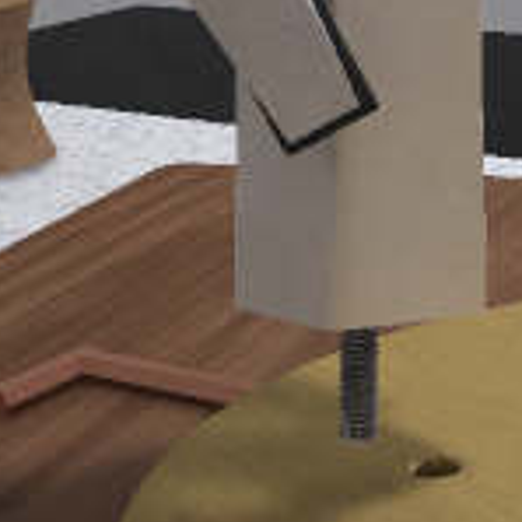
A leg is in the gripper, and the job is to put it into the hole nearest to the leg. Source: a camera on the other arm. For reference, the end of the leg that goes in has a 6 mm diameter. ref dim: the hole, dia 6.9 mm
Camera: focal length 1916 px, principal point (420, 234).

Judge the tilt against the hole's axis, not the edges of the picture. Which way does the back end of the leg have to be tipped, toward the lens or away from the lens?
Toward the lens
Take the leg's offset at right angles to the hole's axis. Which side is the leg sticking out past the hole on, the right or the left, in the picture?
left
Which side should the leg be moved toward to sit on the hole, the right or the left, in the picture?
right
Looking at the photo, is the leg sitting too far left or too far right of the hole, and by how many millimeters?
Too far left, 11.1 mm
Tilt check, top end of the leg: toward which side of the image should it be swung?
Left
